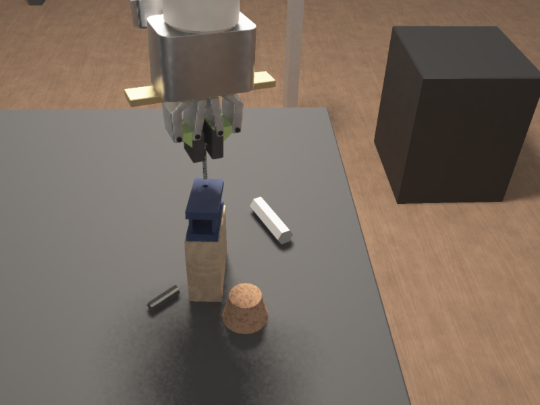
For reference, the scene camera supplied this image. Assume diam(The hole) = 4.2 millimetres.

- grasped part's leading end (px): [205, 178]
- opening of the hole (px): [205, 185]
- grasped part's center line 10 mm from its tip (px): [204, 168]
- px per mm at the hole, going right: 1.1
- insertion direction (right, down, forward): [-0.03, 0.88, 0.47]
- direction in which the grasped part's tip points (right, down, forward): [-0.02, 0.86, 0.51]
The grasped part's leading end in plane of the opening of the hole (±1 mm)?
no
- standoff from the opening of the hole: 7 mm
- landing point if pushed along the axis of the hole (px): [205, 185]
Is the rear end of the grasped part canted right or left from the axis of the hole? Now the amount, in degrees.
1 degree left
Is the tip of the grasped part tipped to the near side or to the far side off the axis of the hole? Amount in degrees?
Hard to tell from this view: probably between 20 degrees to the near side and 9 degrees to the far side. A closer look or another angle would help.
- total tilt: 3 degrees
